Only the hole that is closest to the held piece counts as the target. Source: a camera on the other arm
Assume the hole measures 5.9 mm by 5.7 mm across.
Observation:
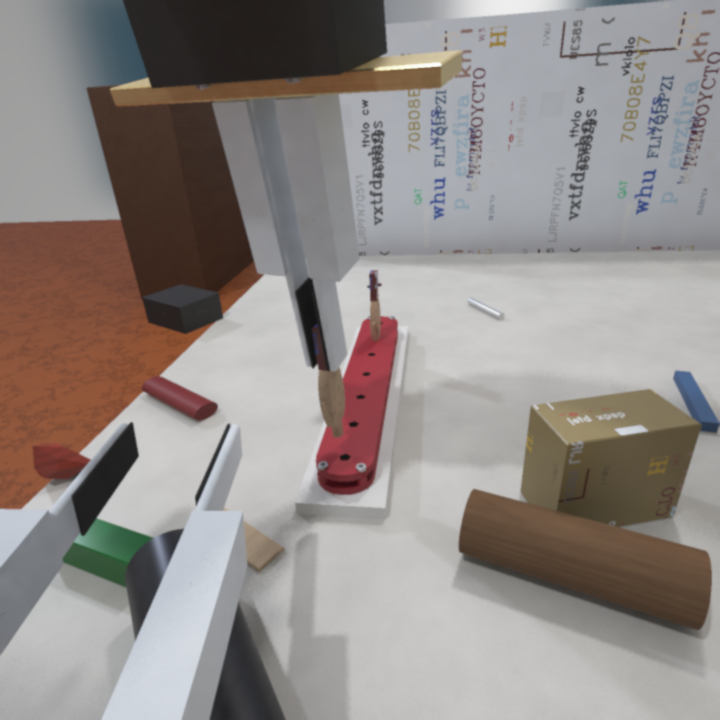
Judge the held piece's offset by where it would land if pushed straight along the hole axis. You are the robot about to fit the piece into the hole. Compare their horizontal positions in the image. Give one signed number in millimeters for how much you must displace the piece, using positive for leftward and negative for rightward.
-3 mm

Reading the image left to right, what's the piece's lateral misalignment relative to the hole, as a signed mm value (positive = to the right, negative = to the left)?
-3 mm

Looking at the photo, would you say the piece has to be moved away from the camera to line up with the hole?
No

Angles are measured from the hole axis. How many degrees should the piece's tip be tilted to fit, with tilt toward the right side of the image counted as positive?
-3.0°

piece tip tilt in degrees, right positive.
3.0
